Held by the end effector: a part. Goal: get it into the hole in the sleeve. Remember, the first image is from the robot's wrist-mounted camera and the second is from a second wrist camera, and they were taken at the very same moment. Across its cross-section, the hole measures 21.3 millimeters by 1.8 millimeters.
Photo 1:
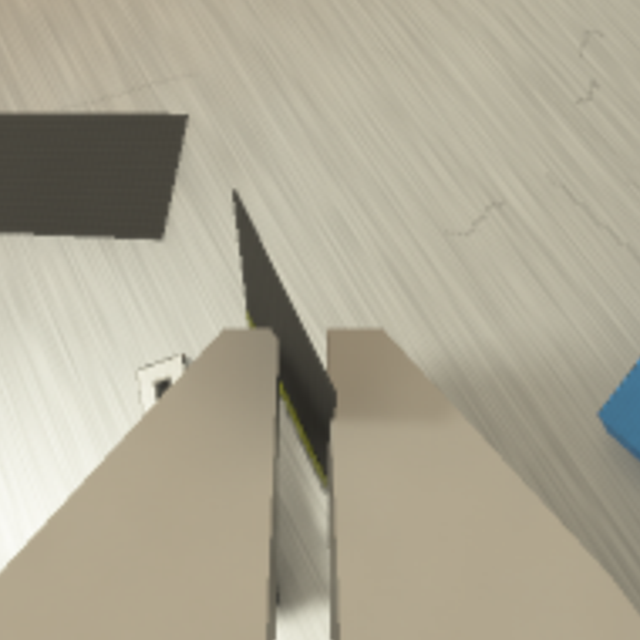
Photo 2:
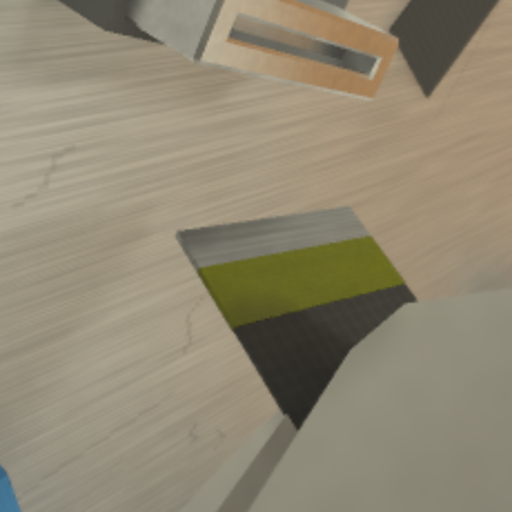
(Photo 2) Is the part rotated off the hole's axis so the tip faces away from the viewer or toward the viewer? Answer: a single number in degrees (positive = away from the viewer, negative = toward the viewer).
0

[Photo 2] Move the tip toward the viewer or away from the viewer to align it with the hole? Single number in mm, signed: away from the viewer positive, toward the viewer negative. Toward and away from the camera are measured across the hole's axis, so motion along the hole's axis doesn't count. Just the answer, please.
-5.3

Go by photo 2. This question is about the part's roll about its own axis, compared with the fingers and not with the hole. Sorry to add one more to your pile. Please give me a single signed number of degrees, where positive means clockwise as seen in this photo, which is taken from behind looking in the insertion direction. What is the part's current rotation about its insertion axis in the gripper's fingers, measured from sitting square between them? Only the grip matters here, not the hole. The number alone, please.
-27

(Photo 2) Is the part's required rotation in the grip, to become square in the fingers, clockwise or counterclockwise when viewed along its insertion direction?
Clockwise

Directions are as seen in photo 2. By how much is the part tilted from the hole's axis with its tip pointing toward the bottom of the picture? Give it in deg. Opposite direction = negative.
-18

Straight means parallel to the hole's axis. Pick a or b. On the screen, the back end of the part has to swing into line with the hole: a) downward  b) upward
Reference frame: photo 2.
b

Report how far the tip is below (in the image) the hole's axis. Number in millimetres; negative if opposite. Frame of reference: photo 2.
14.7

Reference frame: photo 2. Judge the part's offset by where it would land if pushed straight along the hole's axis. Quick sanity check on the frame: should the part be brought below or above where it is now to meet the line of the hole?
Above

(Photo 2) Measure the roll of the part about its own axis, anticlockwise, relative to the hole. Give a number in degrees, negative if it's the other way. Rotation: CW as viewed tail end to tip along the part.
13

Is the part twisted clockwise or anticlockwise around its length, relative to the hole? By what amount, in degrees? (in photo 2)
anticlockwise, 13°
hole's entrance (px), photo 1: (175, 468)
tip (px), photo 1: (287, 409)
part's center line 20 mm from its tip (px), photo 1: (285, 365)
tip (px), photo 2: (270, 219)
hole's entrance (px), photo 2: (314, 50)
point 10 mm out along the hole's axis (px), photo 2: (403, 100)
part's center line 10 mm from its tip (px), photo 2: (327, 304)
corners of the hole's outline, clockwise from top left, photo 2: (239, 16), (379, 59), (371, 76), (229, 39)
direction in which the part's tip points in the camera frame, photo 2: [-0.54, -0.72, 0.43]
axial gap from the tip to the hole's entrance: 2.1 mm
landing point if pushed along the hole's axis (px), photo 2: (253, 207)
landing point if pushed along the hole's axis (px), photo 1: (293, 414)

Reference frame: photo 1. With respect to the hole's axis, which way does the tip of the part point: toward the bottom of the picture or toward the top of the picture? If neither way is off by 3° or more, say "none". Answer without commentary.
down

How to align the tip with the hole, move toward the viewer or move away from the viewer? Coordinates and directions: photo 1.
away

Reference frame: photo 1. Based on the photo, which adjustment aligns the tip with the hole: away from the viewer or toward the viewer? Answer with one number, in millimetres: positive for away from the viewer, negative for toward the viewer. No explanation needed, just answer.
10.3

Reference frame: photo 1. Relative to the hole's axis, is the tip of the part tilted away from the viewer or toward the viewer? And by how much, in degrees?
away, 16°
